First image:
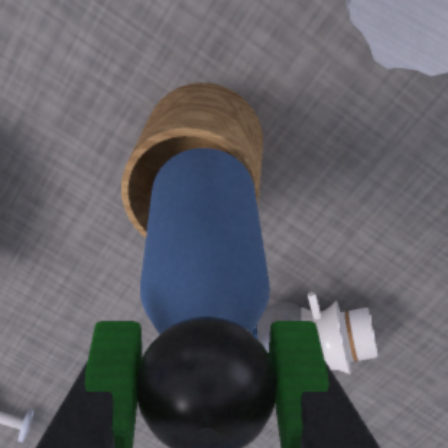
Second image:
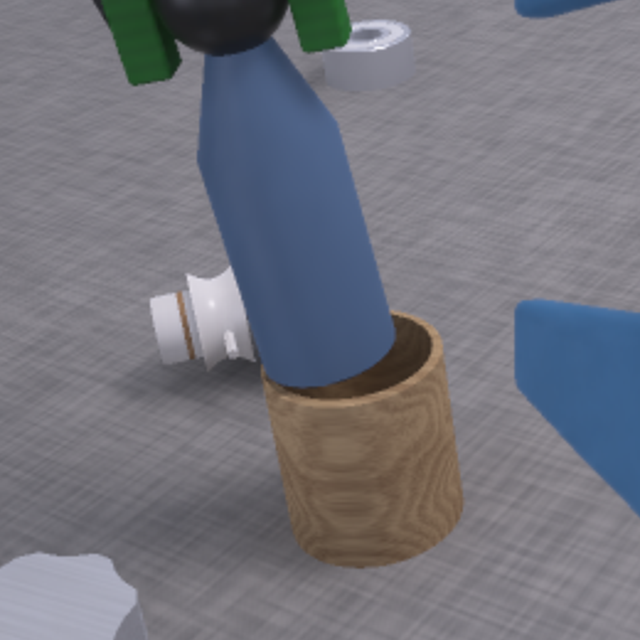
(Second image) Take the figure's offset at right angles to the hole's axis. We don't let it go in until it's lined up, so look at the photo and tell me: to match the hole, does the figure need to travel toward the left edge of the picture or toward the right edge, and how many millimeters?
Toward the right edge, 3.2 mm

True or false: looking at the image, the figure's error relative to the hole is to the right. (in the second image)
False

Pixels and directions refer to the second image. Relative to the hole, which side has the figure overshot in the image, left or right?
Left

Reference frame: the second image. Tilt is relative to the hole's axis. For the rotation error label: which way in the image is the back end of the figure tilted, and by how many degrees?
Left, 5.9°

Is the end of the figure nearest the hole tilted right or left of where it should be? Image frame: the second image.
right

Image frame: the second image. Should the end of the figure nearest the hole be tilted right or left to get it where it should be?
left
